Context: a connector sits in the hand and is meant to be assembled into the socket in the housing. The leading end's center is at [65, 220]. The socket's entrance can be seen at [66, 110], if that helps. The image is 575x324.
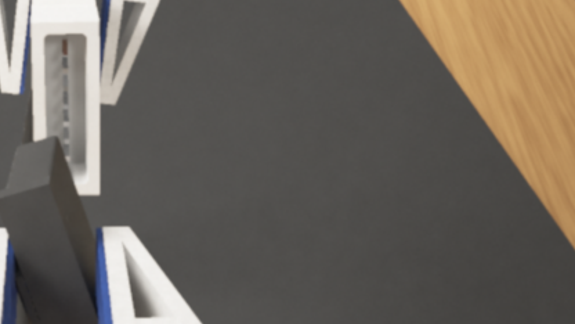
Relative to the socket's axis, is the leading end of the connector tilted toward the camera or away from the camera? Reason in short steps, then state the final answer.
If it were straight, the connector would be seen about 28° from end-on
It's seen about 25° from end-on
Its rear end leans 28 - 25 = 3° toward the camera, so its leading end points away from the camera
Final answer: away
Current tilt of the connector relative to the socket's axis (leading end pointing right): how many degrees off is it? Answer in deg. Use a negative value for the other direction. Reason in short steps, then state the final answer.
Leading end at [65, 220]
10 mm back along its center line: [61, 262]
If it were straight, that would be at [67, 267]
The difference has a component of 5.8 px left
At about 9.63 px/mm, that's 5.8 / 9.63 = 0.6 mm
Its rear end leans asin(0.6 / 10) = 3° that way, so its leading end points right
Final answer: 3
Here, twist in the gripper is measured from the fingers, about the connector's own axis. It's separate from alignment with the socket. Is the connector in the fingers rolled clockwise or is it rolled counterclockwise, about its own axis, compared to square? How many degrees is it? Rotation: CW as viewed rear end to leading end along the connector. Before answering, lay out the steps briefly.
Across its leading end, its midline runs from [45, 226] to [86, 214]
Square in the fingers, that would run from [43, 220] to [87, 220]
So it's rolled about 18° counterclockwise
Final answer: counterclockwise, 18°
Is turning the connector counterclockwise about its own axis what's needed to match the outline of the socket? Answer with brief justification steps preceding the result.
Across its leading end, its midline runs from [45, 226] to [86, 214]
Matched to the socket, that would run from [43, 220] to [87, 220]
So it's rolled about 18° counterclockwise
Final answer: no
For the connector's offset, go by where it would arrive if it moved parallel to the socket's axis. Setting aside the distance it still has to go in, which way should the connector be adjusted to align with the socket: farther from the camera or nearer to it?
Nearer
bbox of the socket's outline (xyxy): [43, 33, 88, 184]
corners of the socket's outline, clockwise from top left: [43, 34], [87, 33], [88, 183], [46, 184]
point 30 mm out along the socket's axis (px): [73, 222]
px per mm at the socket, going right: 7.6
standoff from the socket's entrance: 17.1 mm
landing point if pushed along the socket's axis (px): [63, 158]
